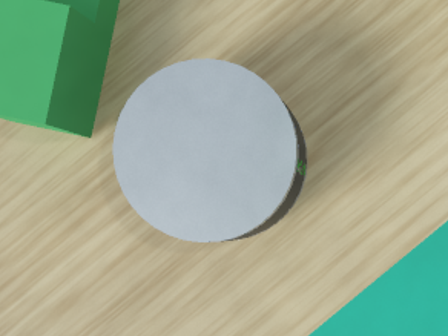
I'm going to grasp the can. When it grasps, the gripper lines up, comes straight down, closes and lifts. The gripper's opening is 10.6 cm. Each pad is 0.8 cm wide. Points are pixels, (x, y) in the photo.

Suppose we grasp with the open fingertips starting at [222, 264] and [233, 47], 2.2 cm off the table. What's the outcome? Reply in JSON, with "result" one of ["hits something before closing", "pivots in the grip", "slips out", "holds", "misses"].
{"result": "holds"}
